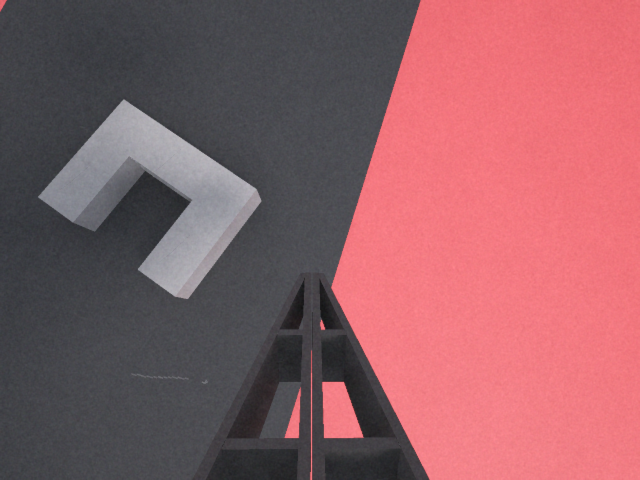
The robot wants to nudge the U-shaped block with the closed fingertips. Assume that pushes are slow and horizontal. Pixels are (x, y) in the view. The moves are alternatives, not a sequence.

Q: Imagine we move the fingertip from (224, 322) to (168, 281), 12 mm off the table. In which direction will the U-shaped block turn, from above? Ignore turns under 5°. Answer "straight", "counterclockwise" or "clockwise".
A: clockwise

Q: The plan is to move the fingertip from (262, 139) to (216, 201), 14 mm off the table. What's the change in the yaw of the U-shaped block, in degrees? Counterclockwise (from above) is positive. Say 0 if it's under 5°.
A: -25

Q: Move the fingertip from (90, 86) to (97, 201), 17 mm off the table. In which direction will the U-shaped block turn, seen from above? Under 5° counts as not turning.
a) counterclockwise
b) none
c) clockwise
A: a

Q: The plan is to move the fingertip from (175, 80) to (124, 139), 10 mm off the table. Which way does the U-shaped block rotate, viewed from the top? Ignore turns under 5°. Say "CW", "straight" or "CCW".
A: CCW

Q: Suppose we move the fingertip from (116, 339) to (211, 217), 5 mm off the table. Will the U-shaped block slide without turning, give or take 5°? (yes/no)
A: no

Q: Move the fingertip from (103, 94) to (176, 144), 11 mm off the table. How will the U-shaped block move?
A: It slides, and turns clockwise by about 20° (seen from above).
